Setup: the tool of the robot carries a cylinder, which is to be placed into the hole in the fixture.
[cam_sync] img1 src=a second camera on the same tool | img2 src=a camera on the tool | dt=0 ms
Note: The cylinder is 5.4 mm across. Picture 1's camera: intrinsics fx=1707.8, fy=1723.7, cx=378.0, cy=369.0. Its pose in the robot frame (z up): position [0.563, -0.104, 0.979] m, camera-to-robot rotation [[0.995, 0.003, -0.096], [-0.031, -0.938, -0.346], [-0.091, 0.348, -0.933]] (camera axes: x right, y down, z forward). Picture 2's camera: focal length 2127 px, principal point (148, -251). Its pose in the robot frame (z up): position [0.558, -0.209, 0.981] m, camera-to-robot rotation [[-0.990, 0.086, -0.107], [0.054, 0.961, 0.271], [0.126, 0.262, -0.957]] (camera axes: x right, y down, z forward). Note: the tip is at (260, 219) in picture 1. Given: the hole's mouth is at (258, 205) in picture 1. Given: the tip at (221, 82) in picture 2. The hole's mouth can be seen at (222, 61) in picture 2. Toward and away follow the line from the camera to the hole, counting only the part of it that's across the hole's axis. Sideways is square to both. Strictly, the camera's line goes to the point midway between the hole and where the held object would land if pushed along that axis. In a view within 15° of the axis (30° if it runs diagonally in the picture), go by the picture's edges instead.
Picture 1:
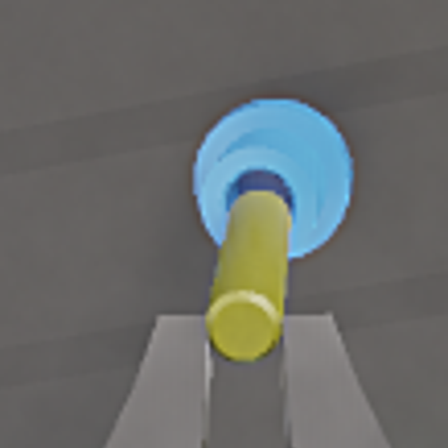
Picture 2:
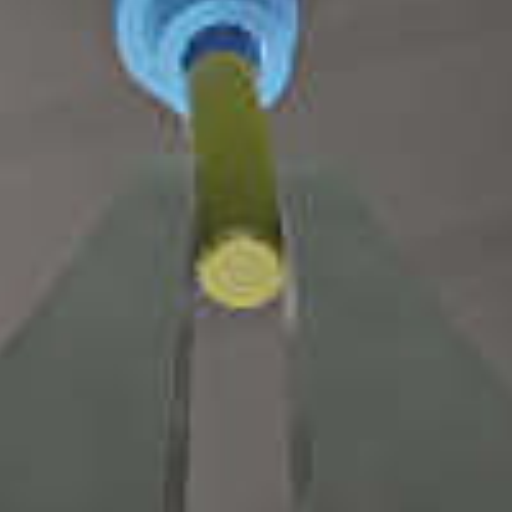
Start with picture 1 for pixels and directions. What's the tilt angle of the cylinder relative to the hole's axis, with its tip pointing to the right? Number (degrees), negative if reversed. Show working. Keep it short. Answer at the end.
Tip at (260, 219)
20 mm back along its center line: (248, 294)
If it were straight, that would be at (218, 291)
The difference has a component of 27.2 px to the right
At about 13.46 px/mm, that's 27.2 / 13.46 = 2.0 mm
Its back end leans asin(2.0 / 20) = 6° that way, so its tip points to the left
Answer: -6
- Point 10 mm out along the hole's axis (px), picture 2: (245, 118)
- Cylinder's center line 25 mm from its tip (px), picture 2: (240, 247)
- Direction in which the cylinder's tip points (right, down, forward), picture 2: [-0.01, -0.26, 0.97]
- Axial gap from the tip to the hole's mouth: 4.0 mm
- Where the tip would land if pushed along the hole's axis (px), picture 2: (212, 60)
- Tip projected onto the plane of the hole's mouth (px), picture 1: (267, 207)
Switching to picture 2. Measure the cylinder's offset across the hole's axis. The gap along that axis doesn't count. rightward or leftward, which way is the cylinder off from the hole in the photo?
leftward
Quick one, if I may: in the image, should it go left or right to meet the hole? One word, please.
right
